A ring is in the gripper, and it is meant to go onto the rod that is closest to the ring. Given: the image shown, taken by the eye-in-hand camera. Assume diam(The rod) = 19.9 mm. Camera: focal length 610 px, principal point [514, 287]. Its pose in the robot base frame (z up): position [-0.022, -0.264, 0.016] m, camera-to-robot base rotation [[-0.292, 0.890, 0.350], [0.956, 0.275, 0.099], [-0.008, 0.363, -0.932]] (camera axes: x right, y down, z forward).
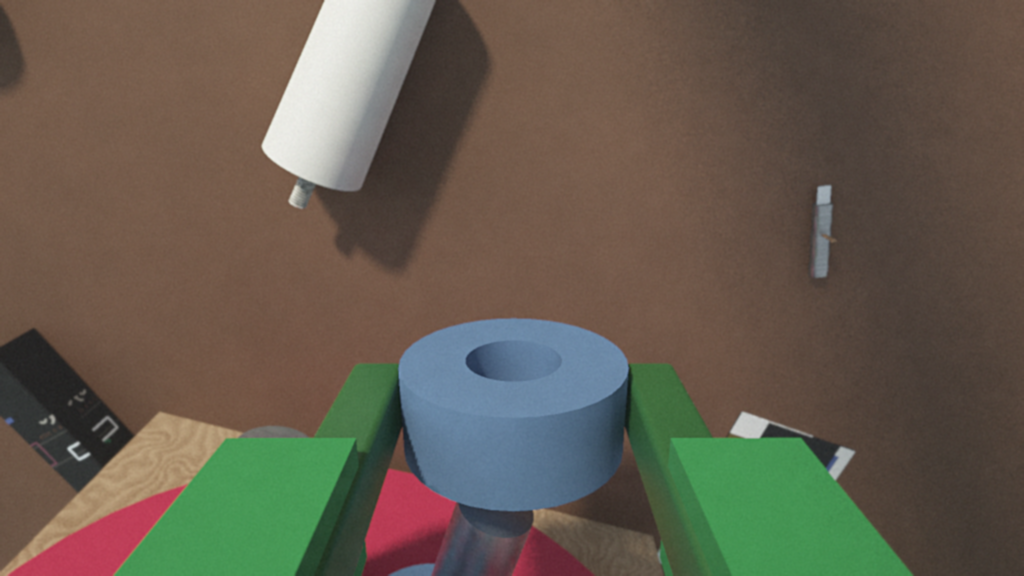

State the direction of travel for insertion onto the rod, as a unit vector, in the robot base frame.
[1.00, 0.00, 0.00]
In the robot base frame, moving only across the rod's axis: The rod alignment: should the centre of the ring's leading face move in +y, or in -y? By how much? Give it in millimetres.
1.2 mm +y
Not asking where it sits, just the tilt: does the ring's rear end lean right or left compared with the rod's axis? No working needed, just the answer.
Left
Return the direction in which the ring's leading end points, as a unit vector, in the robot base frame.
[0.95, 0.29, 0.05]
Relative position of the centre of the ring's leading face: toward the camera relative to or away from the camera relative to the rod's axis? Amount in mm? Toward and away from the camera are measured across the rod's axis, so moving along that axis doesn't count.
2.1 mm away
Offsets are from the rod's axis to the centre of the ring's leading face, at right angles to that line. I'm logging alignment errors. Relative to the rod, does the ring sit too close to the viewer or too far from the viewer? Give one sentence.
It sits too far from the viewer.
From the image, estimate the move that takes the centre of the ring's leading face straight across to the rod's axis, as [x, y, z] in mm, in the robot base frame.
[0.0, 1.2, 2.3]
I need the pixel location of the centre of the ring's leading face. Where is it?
[513, 440]
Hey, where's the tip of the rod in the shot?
[496, 506]
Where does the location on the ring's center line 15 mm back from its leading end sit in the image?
[513, 385]
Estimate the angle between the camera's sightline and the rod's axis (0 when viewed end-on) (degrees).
50
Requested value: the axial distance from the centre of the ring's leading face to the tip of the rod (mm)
18.6
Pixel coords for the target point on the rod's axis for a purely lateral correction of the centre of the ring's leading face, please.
[518, 447]
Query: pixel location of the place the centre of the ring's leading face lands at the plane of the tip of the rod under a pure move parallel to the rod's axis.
[492, 499]
